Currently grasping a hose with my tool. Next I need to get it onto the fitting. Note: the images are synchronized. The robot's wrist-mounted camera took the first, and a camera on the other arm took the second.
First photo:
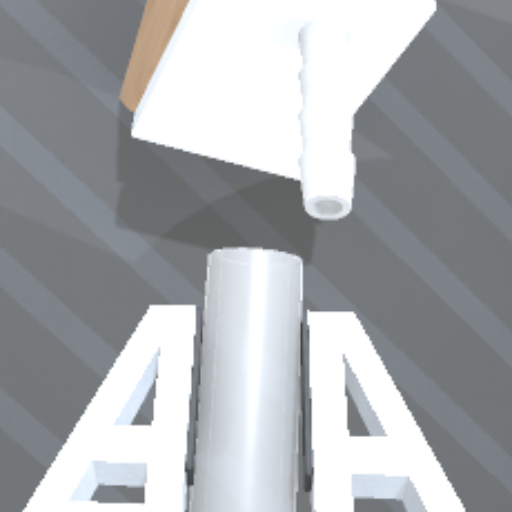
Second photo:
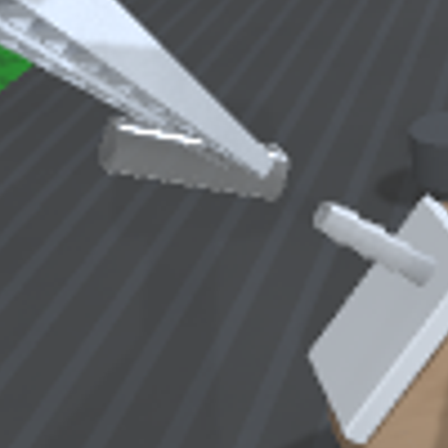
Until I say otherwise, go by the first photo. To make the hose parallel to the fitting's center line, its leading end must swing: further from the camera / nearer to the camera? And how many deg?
17° further
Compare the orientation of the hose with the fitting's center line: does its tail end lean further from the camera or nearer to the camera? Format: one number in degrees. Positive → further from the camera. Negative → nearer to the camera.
17
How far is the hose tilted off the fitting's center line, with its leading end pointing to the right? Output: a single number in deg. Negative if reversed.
2
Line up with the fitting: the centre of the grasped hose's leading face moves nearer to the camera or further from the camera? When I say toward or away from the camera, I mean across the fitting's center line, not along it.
further
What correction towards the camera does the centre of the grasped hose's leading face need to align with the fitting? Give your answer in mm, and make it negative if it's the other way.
-4
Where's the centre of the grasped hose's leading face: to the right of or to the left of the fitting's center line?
left
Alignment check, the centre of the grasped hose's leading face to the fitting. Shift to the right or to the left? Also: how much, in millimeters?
9 mm right
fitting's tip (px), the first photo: (327, 207)
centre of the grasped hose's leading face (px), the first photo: (255, 257)
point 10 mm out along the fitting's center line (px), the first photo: (329, 283)
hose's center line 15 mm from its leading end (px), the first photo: (248, 400)
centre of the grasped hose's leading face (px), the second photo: (277, 173)
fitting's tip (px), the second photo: (322, 214)
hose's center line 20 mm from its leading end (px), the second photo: (186, 157)
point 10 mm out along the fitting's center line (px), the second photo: (283, 192)
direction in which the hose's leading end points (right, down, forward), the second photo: [0.86, 0.18, 0.48]
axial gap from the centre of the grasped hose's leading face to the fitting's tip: 9 mm
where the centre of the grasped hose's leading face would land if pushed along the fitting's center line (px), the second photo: (311, 192)
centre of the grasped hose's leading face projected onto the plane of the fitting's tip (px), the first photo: (258, 187)
